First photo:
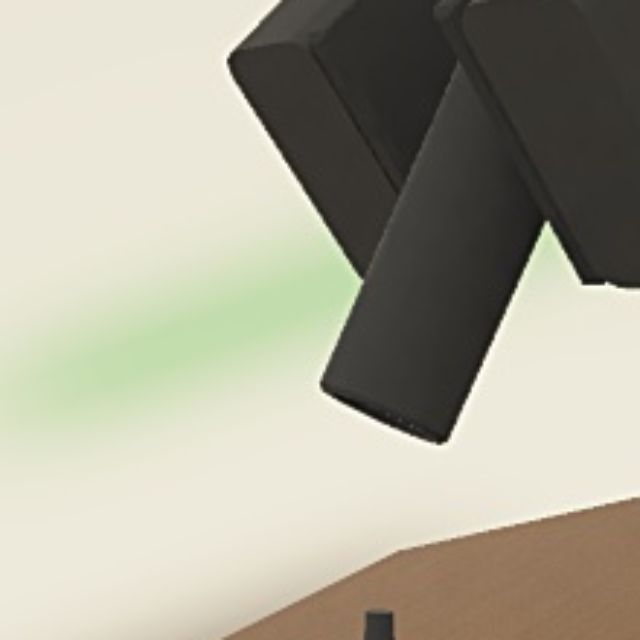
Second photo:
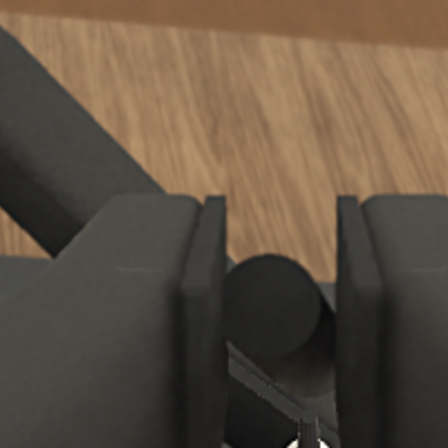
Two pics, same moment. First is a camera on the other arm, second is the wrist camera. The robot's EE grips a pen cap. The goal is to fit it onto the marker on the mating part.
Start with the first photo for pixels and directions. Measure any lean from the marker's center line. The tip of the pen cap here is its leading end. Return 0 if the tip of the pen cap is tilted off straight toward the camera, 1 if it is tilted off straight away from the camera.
0

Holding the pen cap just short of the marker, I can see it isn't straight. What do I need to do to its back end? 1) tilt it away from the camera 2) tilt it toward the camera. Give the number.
2

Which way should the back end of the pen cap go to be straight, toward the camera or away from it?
Toward the camera, by 8°.

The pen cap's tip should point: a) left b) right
b
